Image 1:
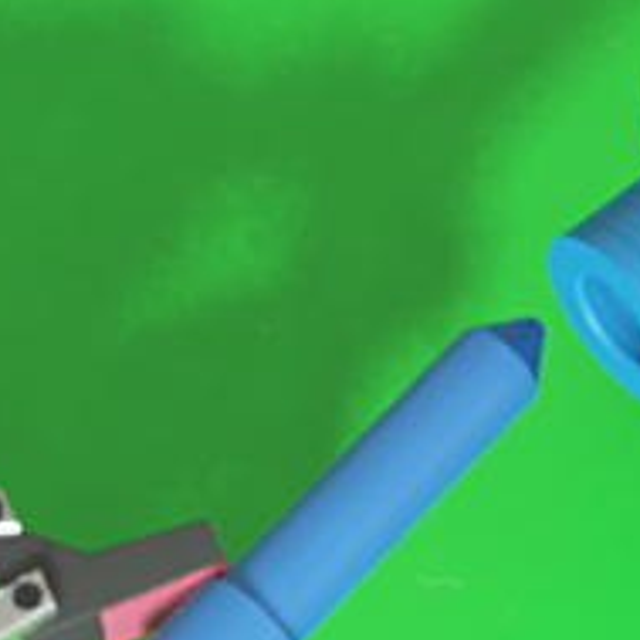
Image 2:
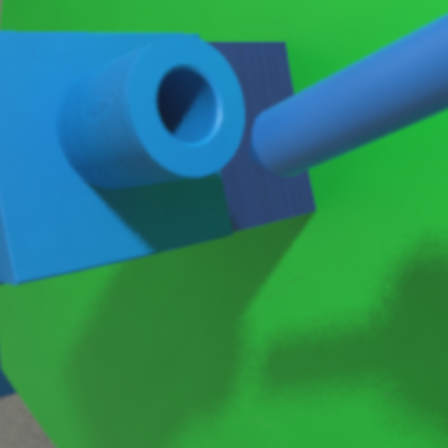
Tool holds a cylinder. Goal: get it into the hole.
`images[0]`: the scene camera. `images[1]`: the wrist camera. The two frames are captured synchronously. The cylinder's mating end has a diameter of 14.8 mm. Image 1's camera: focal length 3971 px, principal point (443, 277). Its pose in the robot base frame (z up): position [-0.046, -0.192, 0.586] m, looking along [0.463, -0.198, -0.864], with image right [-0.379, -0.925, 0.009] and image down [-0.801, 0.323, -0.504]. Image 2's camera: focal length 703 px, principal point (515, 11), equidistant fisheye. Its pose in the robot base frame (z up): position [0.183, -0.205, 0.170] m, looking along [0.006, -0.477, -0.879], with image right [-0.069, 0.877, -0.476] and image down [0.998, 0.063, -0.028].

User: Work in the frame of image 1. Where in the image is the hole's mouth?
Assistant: (615, 323)

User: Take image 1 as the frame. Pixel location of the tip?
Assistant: (536, 324)

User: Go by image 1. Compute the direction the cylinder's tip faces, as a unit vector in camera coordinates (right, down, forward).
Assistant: [0.65, -0.66, 0.38]

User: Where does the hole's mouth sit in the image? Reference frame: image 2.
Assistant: (189, 105)

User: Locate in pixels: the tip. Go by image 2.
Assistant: (255, 154)

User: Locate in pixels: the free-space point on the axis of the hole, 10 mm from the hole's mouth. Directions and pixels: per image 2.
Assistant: (216, 97)

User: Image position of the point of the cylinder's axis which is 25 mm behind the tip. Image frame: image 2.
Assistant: (330, 118)

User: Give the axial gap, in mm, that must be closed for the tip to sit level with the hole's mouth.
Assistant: 3.9 mm

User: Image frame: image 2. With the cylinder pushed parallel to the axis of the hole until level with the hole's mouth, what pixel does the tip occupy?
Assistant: (244, 156)

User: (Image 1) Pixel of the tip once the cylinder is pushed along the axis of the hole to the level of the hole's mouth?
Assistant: (556, 309)

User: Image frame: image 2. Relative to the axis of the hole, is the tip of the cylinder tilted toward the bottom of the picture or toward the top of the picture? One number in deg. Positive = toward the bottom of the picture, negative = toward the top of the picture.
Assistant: 10

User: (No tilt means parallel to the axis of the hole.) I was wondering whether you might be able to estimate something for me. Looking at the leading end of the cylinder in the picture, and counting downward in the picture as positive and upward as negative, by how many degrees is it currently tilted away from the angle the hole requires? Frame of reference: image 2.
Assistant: +10°

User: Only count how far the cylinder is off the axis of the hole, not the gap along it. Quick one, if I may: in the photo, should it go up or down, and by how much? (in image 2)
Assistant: Up, 13.4 mm

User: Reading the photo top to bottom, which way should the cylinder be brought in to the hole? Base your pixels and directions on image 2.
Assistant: Toward the top

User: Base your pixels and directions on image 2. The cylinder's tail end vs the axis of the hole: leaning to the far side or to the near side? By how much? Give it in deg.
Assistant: 1° to the far side

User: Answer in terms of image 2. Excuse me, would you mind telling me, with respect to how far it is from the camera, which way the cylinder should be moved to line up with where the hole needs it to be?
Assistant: Nearer the camera

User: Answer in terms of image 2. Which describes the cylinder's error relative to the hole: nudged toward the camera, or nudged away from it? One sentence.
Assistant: It's nudged away from the camera.

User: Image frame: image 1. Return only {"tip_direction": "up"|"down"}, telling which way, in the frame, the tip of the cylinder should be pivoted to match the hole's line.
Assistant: {"tip_direction": "down"}

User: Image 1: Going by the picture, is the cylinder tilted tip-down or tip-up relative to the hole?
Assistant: tip-up
